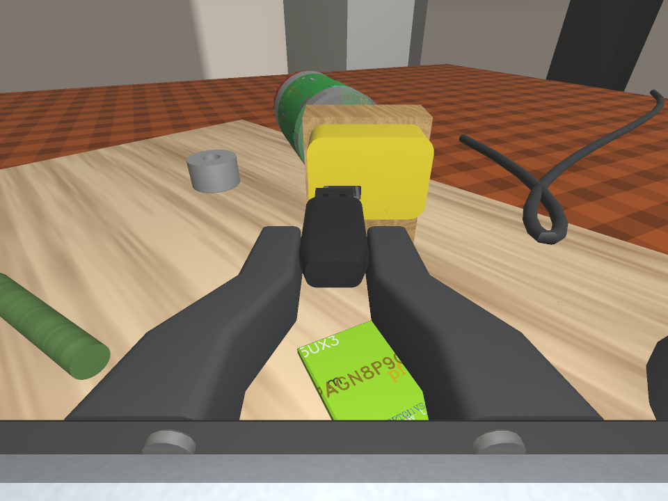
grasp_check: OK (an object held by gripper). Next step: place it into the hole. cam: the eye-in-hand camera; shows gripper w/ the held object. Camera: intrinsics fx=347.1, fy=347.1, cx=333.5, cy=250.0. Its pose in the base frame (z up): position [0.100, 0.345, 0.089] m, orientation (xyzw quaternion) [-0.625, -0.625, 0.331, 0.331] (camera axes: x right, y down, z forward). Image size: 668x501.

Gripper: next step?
Move the object 3 mm right and 2 mm away from the camera. Then push it straight in.
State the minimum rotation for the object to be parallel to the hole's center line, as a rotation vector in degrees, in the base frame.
[0, 0, 0]
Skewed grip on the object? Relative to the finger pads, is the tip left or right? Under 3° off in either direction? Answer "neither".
neither
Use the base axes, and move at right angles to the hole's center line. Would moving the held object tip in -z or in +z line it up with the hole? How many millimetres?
-z, 2 mm
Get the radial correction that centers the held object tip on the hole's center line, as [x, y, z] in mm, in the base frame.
[0.0, 2.7, -1.6]
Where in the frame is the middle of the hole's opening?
(342, 193)
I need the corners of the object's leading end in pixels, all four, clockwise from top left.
(315, 187), (352, 187), (352, 200), (315, 200)
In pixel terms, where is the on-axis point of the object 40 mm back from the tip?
(333, 268)
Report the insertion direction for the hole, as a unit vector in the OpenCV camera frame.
[0.00, -0.56, 0.83]
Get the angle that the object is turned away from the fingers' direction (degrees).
0°
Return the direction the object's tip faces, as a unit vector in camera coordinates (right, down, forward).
[0.00, -0.56, 0.83]
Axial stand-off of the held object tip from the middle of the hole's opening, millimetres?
4 mm
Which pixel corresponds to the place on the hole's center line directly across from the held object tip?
(342, 198)
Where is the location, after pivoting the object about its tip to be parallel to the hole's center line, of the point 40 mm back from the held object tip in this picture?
(334, 268)
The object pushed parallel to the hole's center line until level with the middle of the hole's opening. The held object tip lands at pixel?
(334, 188)
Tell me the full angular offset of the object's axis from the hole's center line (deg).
0°
